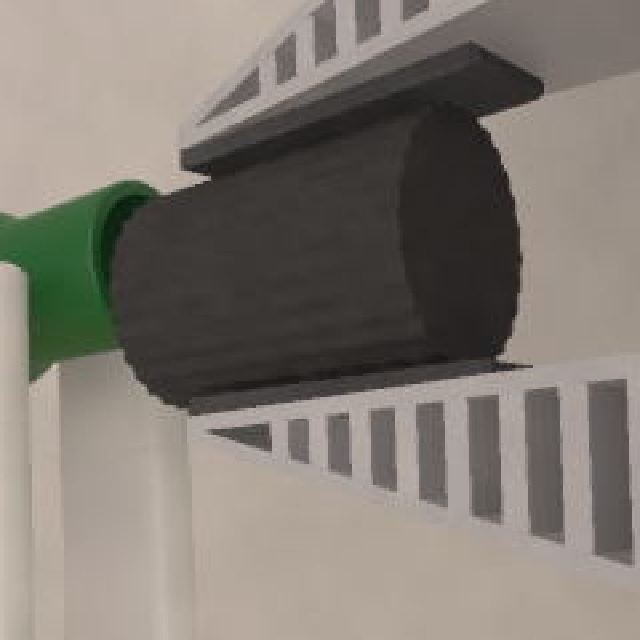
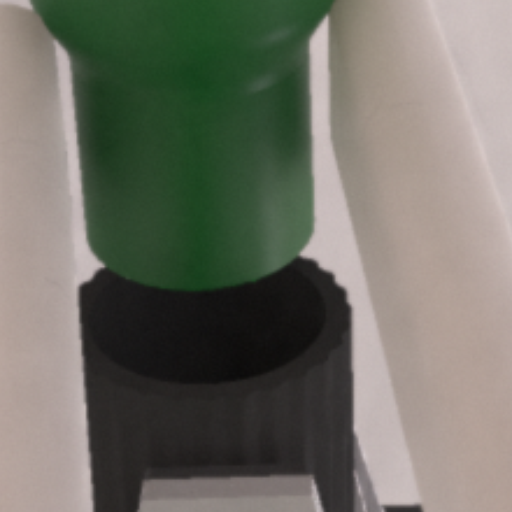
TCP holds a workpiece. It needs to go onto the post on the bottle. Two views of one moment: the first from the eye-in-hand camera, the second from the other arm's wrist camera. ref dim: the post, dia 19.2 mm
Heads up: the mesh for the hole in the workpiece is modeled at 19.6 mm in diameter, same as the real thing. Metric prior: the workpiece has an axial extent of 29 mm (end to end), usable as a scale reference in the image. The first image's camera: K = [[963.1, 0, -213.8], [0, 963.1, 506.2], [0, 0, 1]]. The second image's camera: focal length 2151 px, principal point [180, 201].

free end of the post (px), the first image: [144, 261]
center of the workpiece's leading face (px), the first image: [178, 303]
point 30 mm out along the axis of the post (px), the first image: [426, 181]
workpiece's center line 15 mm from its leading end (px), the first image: [311, 273]
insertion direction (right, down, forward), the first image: [-0.54, 0.03, 0.84]
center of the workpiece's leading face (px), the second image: [207, 314]
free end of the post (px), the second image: [200, 229]
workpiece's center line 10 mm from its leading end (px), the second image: [212, 411]
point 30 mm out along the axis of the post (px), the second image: [217, 507]
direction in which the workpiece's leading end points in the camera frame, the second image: [-0.05, -0.85, -0.52]
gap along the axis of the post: 4.5 mm
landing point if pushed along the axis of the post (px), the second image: [204, 268]
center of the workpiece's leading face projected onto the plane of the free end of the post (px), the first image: [144, 311]
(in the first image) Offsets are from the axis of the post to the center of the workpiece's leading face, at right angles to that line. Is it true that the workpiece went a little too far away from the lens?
No
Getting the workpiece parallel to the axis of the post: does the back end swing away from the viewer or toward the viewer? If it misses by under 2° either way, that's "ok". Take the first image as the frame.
ok
